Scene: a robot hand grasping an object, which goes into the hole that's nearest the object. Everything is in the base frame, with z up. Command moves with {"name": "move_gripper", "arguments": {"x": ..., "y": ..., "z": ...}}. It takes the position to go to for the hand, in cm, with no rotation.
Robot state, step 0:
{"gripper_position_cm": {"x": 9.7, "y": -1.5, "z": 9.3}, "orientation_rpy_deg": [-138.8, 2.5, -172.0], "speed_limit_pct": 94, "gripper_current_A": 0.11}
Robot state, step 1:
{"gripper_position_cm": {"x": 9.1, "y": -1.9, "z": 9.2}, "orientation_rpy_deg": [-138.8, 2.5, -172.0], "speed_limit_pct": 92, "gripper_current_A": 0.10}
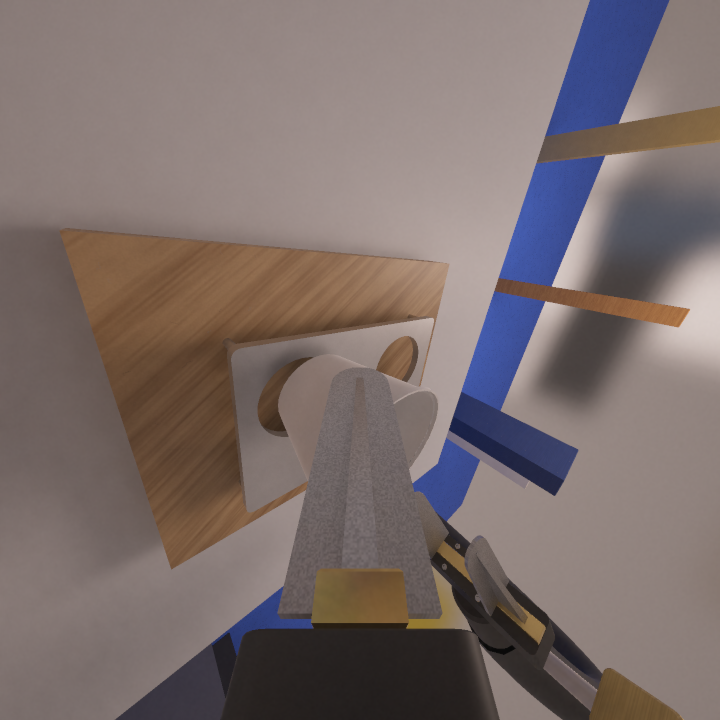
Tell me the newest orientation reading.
[-138.8, 2.5, -172.0]

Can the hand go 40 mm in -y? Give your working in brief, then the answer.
Now at {"x": 9.1, "y": -1.9, "z": 9.2}
Move by {"x": 0.0, "y": -4.0, "z": 0.0}
x: 9.1 + 0.0 = 9.1
y: -1.9 - 4.0 = -5.9
z: 9.2 + 0.0 = 9.2
Final answer: {"name": "move_gripper", "arguments": {"x": 9.1, "y": -5.9, "z": 9.2}}

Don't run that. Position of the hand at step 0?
{"x": 9.7, "y": -1.5, "z": 9.3}

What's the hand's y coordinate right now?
-1.9
